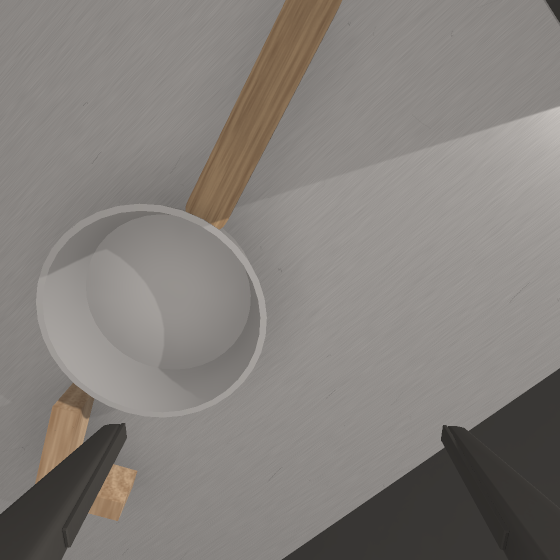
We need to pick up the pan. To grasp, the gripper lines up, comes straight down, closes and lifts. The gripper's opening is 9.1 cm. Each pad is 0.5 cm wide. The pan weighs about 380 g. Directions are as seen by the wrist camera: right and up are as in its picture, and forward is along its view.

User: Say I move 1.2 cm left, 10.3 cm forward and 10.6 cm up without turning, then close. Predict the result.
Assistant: It swings in the fingers, since they grip too far from its center of mass.

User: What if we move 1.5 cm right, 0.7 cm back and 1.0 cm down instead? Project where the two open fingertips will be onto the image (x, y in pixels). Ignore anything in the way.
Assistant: (170, 476) and (504, 478)

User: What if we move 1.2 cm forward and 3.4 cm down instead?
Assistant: (140, 526) and (428, 527)

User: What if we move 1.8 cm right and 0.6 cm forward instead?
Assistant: (193, 421) and (492, 423)

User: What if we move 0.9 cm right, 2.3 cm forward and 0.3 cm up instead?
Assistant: (177, 397) and (442, 399)

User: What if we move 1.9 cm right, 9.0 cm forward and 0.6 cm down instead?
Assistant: (230, 378) and (412, 379)
